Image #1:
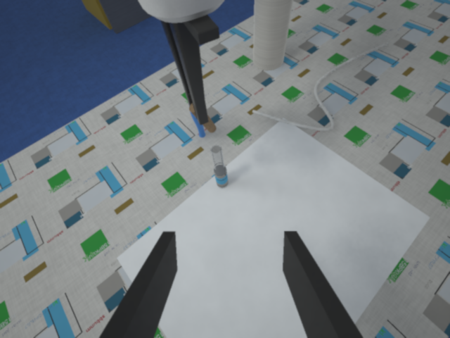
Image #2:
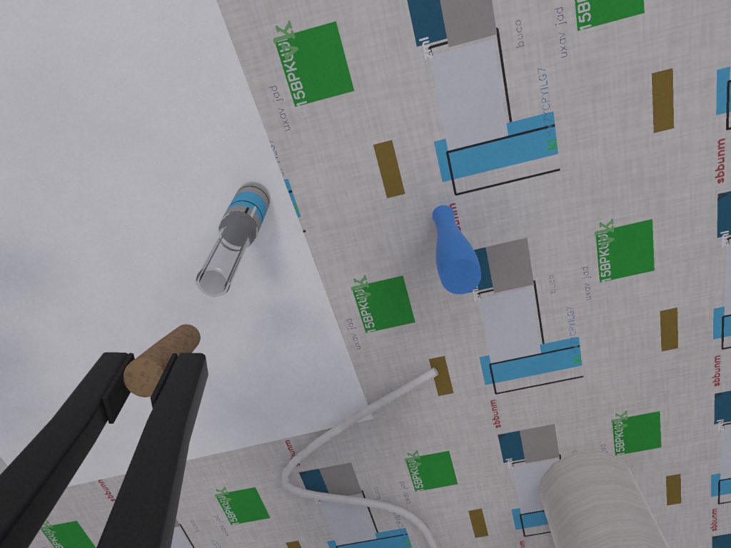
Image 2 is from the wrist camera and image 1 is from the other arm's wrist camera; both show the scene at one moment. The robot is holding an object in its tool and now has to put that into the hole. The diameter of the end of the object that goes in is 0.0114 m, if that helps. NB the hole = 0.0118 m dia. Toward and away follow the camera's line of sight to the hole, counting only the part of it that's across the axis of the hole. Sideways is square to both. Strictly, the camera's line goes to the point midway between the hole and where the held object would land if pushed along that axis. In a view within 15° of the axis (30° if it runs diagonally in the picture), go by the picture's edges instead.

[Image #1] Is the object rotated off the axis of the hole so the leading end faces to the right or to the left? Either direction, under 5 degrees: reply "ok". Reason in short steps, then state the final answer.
Leading end at (212, 128)
10 mm back along its center line: (208, 124)
If it were straight, that would be at (211, 123)
The difference has a component of 2.7 px to the left
At about 0.9 px/mm, that's 2.7 / 0.9 = 3.0 mm
Its back end leans asin(3.0 / 10) = 17° that way, so its leading end points to the right
Final answer: Right

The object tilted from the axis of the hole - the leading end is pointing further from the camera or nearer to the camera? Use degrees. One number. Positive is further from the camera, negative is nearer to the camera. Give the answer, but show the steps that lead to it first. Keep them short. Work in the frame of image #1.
Leading end at (212, 128)
10 mm back along its center line: (208, 124)
If it were straight, that would be at (211, 123)
The difference has a component of 0.5 px nearer to the camera
At about 0.69 px/mm, that's 0.5 / 0.69 = 0.7 mm
Its back end leans asin(0.7 / 10) = 4° that way, so its leading end points further from the camera
Final answer: +4
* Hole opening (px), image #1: (216, 149)
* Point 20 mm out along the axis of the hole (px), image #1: (214, 140)
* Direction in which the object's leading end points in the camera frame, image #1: [0.35, 0.34, 0.87]
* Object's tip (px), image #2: (186, 337)
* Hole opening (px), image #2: (213, 282)
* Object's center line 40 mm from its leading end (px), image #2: (148, 373)
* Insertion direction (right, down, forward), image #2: [0.00, -0.47, 0.88]
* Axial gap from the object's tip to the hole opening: 41.6 mm
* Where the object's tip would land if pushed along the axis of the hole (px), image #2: (213, 282)
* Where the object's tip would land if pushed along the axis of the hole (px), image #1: (216, 149)

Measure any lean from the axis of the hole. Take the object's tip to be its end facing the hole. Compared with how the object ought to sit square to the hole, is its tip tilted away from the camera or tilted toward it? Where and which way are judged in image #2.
Away from the camera

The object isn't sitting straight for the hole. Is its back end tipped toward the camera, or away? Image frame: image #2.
Toward
